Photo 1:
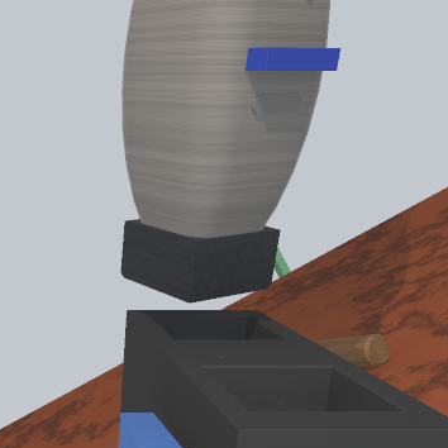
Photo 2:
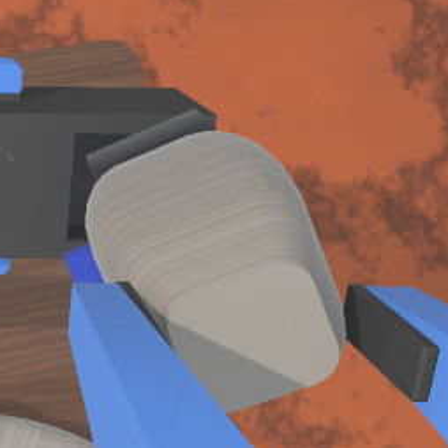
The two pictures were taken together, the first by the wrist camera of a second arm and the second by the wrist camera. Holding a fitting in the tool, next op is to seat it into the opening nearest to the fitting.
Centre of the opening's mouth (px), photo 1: [214, 326]
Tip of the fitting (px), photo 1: [193, 283]
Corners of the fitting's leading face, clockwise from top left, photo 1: [123, 277], [196, 266], [266, 289], [189, 303]
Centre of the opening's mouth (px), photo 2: [127, 189]
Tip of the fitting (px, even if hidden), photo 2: [159, 181]
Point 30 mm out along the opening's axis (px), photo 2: [162, 231]
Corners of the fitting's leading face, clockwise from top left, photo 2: [88, 155], [192, 110], [231, 207], [128, 248]
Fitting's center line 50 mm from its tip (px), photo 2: [205, 259]
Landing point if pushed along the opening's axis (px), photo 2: [148, 169]
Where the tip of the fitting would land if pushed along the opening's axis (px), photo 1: [189, 322]
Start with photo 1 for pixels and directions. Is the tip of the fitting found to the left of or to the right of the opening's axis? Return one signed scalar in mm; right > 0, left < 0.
-6
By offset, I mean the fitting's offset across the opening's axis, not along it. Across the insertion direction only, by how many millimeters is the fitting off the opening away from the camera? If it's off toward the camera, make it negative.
+3 mm
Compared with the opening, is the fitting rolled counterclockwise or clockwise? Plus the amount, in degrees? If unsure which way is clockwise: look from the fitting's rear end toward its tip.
Counterclockwise, 27 degrees
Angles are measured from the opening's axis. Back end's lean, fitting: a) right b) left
a
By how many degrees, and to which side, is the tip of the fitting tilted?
2° to the left
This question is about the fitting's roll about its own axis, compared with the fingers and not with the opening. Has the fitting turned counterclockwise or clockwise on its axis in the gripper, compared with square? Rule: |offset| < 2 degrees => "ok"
Counterclockwise
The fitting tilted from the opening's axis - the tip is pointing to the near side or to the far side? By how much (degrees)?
Far side, 6 degrees
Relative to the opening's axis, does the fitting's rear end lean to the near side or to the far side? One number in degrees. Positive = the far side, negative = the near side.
-6
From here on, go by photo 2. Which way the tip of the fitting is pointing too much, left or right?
It points too much to the right.
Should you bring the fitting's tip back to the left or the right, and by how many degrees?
The left, 6°
